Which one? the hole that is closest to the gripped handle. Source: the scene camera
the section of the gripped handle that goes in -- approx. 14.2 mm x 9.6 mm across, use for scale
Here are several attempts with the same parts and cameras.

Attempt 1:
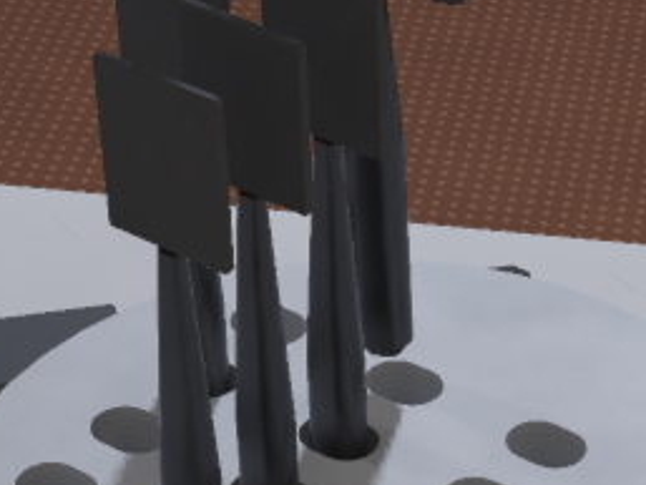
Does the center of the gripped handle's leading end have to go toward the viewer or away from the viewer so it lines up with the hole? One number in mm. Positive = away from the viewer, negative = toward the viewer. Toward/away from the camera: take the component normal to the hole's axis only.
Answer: -2
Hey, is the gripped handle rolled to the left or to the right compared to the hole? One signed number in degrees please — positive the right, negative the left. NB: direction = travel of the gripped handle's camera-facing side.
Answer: +22.1
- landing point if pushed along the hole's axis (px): (385, 378)

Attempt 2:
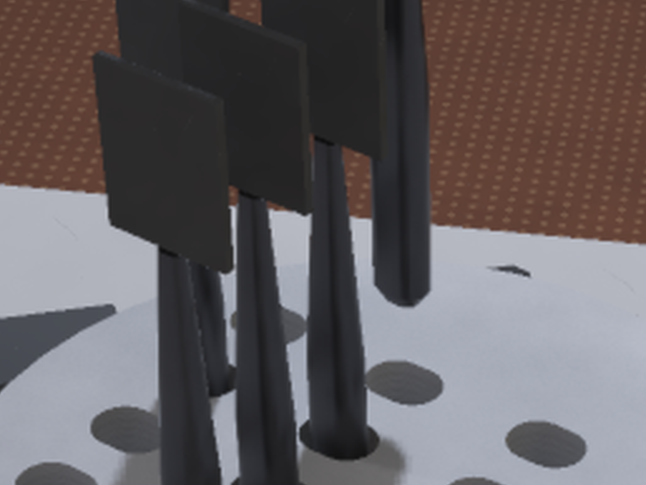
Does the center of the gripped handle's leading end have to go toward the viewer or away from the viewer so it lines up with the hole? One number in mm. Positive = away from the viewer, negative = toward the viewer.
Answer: 0
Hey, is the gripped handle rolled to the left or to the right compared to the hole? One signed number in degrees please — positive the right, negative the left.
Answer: 0.0
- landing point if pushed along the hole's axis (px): (404, 382)

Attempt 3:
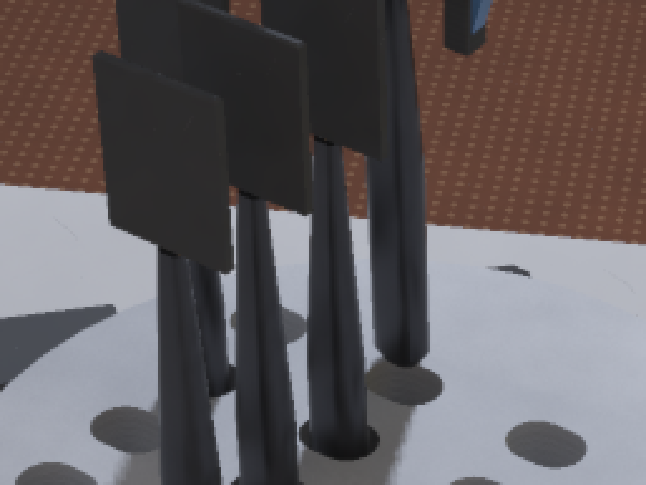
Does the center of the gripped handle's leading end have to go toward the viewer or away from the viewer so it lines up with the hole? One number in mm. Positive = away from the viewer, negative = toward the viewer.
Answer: -9
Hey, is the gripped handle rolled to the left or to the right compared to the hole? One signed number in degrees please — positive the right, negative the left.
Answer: +1.2
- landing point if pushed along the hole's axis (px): (402, 359)

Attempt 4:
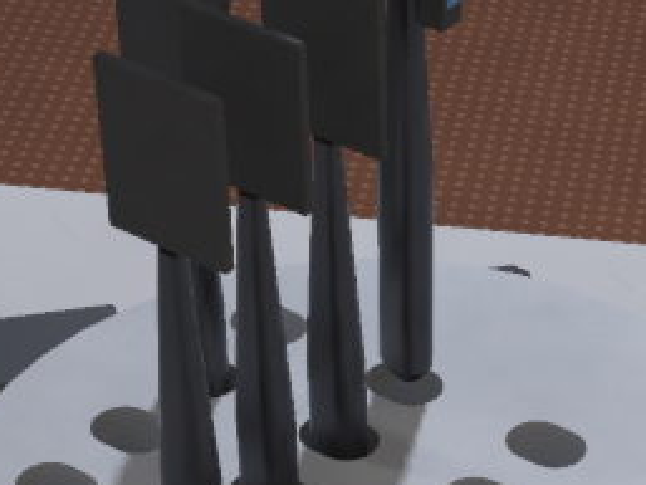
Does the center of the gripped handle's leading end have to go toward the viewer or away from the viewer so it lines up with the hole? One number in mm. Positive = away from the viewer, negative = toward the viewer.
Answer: -1
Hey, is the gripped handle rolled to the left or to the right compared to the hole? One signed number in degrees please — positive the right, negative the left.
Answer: -12.5
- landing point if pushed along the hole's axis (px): (406, 380)

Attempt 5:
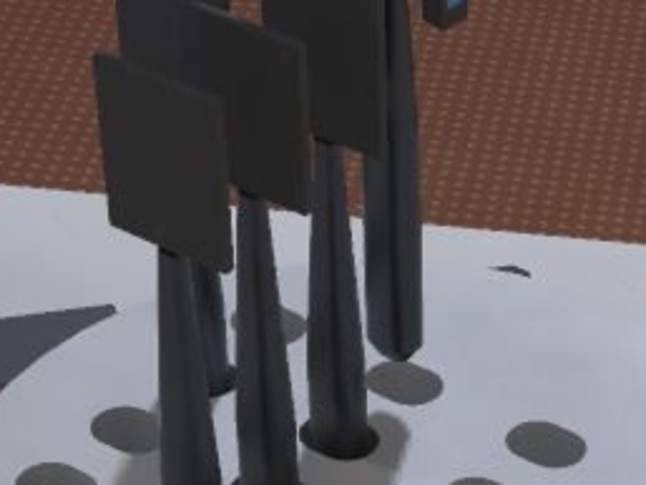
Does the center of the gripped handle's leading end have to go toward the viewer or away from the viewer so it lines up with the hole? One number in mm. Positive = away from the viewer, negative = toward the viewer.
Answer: +3
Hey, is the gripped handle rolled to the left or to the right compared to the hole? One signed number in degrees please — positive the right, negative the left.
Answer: -1.1
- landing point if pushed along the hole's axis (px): (395, 391)

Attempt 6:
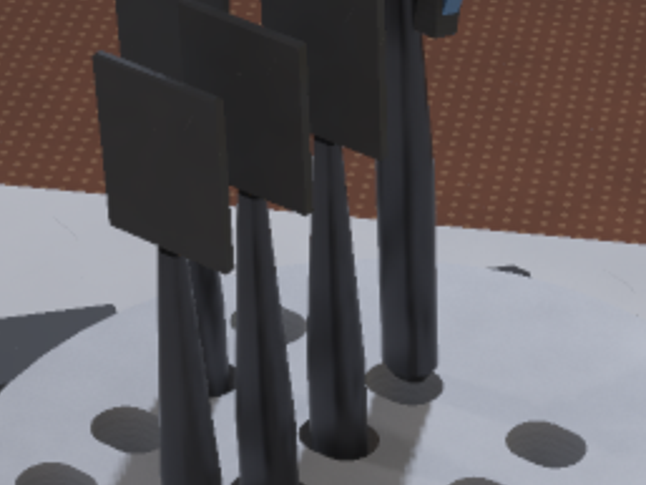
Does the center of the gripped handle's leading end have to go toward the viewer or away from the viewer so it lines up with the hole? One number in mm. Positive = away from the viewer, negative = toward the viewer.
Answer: -1
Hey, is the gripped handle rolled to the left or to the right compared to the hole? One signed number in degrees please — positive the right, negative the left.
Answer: 0.0
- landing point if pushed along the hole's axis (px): (410, 379)

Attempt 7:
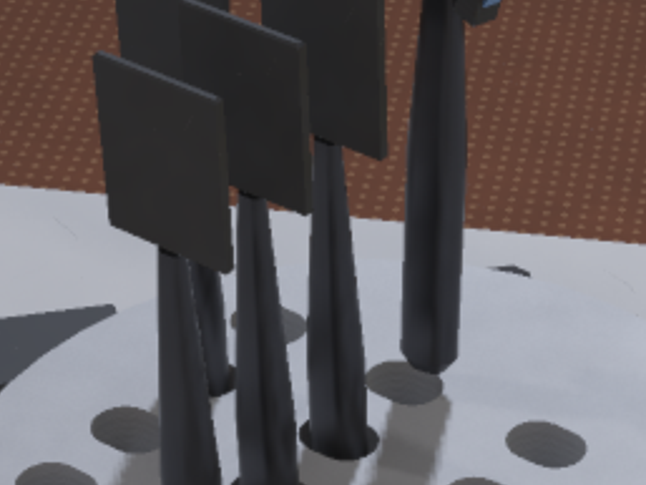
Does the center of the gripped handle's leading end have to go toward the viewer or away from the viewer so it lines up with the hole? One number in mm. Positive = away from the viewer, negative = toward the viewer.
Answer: 0
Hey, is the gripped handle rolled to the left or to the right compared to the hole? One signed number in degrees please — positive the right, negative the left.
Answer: +7.8
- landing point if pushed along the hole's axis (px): (428, 382)

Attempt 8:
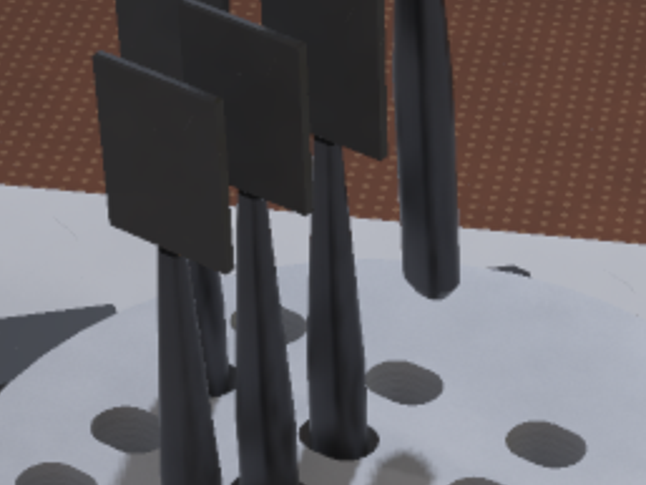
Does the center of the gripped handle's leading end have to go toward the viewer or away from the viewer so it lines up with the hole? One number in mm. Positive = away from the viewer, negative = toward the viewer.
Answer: +2
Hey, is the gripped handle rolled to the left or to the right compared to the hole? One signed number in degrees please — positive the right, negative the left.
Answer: -3.8
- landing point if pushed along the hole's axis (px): (433, 386)
